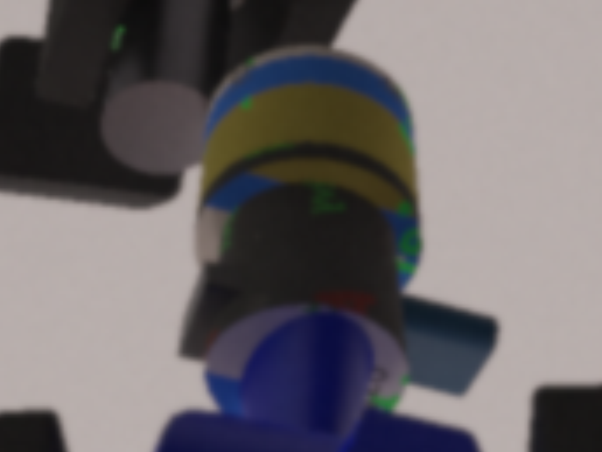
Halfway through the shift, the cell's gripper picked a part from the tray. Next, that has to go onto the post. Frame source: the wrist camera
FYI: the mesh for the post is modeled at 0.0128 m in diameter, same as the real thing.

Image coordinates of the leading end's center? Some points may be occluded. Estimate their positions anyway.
(310, 129)
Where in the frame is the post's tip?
(160, 129)
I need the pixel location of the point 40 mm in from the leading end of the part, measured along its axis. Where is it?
(305, 413)
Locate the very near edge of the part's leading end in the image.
(321, 44)
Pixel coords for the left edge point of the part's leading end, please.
(207, 121)
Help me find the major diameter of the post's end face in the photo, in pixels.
119 px
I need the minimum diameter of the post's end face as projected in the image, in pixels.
92 px
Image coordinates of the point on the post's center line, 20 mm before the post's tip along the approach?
(143, 257)
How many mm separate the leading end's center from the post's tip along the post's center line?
0.4 mm
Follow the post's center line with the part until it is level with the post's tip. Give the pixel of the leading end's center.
(310, 126)
